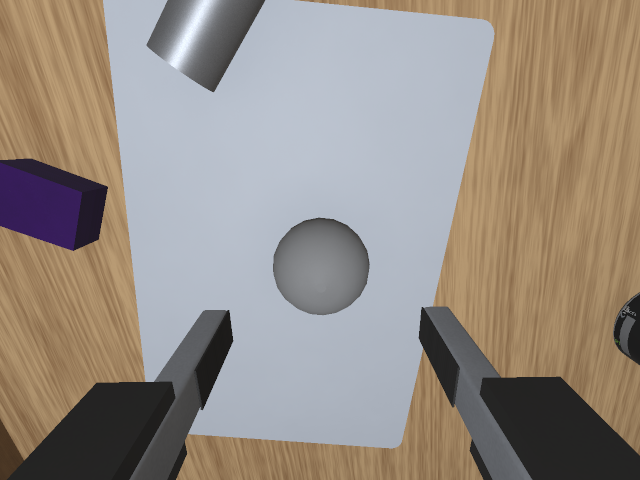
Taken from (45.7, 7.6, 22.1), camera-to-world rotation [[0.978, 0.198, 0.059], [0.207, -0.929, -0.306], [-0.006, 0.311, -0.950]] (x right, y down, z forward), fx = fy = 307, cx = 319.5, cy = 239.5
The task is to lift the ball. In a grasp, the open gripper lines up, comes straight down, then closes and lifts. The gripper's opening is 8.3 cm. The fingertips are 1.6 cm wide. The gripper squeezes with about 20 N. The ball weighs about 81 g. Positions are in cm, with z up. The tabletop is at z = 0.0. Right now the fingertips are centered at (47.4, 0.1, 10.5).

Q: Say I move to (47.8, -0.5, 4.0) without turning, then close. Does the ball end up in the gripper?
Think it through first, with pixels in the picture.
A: Open fingertips: (263, 276) and (391, 274)
Their height above the table: 4.0 cm
Way in: clear.
The fingers overlap it by 2.3 cm from their tips.
Width at the pads: 6.1 cm
Once gripped, the pads press on it about 10° from head-on.
Weight: about 81 g
Center of mass: (321, 265), 0.3 cm horizontally from the middle of where it's gripped
The pads can hold that.
Answer: Yes.

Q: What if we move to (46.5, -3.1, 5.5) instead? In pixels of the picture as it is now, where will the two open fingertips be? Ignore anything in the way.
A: (233, 320) and (366, 318)

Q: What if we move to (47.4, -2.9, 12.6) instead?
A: (208, 418) and (412, 416)

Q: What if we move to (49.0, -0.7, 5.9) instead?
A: (277, 297) and (418, 294)

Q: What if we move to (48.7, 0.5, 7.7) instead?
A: (271, 293) and (429, 291)
